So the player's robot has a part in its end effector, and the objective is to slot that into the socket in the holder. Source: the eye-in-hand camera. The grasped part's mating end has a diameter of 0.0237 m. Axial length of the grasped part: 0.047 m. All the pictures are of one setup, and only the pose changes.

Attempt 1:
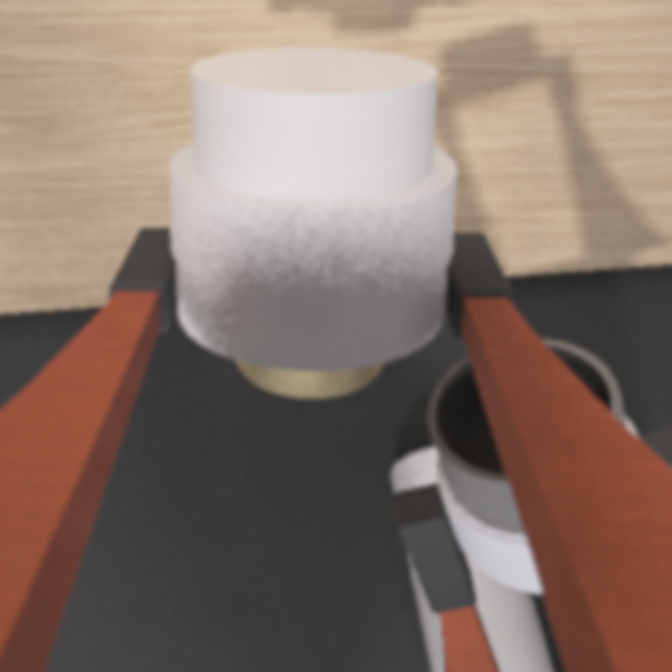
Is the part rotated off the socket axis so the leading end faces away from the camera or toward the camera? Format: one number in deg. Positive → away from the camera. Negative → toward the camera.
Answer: -10
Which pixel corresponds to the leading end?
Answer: (309,359)
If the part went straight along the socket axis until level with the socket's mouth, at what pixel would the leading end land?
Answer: (334,419)
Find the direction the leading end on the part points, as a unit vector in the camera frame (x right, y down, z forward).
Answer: [-0.01, 0.96, 0.28]
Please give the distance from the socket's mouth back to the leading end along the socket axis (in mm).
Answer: 13.5 mm

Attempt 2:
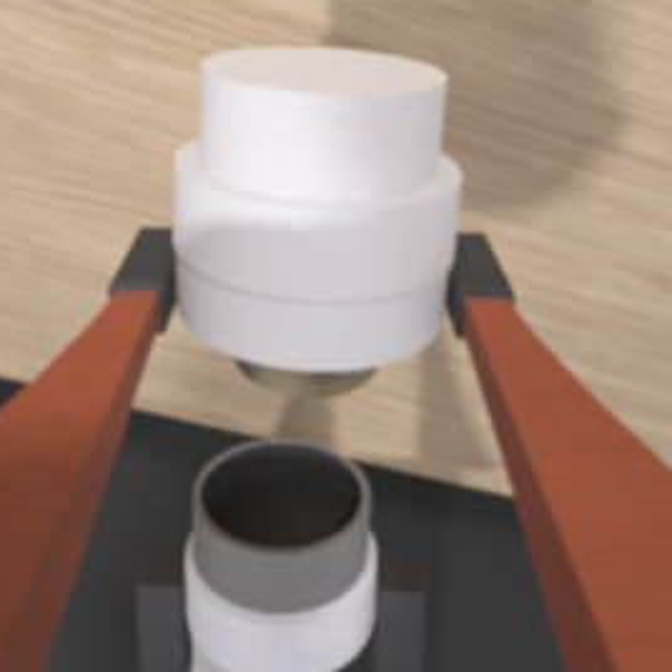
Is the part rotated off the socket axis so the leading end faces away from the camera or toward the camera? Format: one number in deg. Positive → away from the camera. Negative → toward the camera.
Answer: 0
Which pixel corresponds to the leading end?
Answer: (306,359)
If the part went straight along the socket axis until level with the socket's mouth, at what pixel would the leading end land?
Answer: (304,489)
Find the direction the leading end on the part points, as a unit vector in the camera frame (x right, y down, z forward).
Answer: [-0.05, 0.96, 0.28]
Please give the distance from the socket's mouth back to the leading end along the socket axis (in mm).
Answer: 24.4 mm
